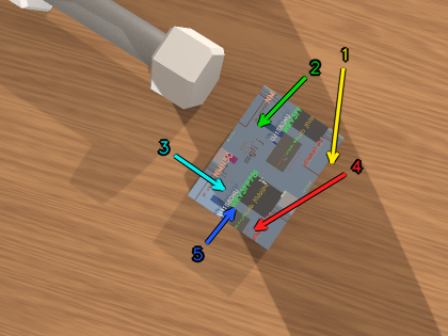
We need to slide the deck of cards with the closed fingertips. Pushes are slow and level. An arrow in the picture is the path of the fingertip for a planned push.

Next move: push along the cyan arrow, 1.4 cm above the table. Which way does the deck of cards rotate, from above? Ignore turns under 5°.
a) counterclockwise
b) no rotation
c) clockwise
a
